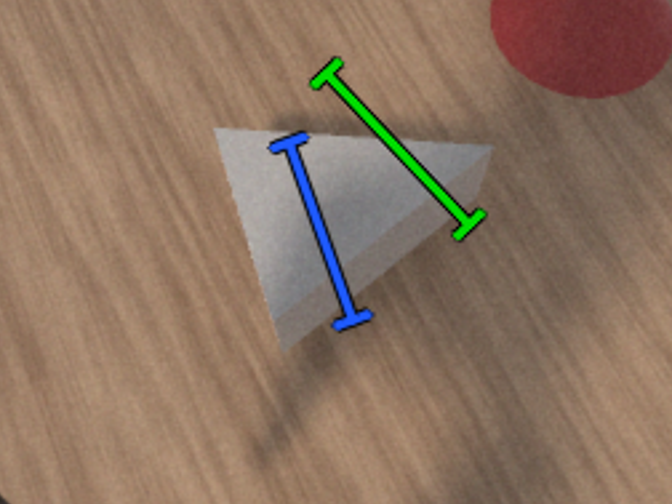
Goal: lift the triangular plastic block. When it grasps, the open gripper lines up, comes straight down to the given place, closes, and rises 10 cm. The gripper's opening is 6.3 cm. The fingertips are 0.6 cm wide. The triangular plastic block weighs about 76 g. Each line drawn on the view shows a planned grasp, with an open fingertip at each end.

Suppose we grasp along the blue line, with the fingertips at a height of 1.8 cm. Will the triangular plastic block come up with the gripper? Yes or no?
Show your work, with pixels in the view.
Open fingertips: (288, 142) and (352, 320)
Way in: clear.
The fingers overlap it by 1.6 cm from their tips.
Width at the pads: 4.9 cm
Once gripped, the pads press on it about 20° from head-on.
Weight: about 76 g
Center of mass: (329, 219), 0.4 cm horizontally from the middle of where it's gripped
The pads can hold that.
Answer: Yes
